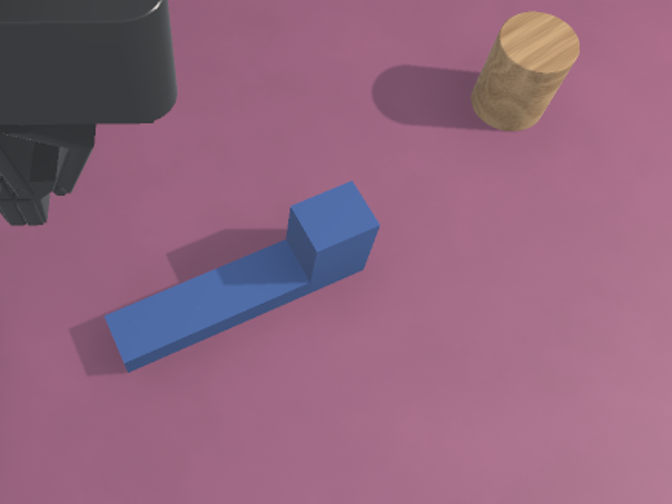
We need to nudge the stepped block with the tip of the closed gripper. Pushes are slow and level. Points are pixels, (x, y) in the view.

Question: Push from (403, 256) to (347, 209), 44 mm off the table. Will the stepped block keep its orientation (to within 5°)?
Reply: No
